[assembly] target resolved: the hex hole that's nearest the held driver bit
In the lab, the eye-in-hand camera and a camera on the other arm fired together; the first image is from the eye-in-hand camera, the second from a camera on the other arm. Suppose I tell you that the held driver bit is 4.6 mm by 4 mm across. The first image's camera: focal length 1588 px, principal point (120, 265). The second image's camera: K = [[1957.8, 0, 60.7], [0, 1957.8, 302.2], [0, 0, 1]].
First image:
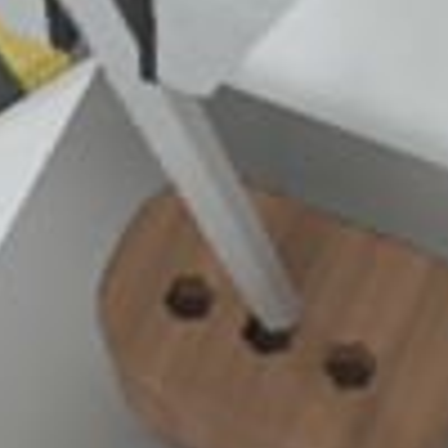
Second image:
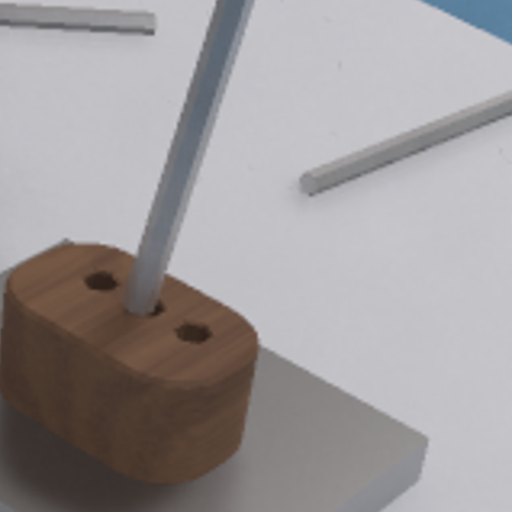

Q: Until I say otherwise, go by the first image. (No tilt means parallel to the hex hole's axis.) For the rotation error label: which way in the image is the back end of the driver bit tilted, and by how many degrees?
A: Left, 8.1°

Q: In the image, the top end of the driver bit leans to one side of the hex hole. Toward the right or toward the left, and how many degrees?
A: Toward the left, 8.1°

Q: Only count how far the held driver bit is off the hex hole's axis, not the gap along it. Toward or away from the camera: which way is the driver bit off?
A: Away from the camera

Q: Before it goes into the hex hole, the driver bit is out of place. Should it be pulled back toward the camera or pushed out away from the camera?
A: Pulled back

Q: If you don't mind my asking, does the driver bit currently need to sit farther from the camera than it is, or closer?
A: closer

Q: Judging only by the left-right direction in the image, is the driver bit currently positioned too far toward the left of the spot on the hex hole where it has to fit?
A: No

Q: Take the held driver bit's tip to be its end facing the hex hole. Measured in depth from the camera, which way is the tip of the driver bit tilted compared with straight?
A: Away from the camera

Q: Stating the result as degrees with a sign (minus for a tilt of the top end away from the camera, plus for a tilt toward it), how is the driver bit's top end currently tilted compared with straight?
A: +4.2°
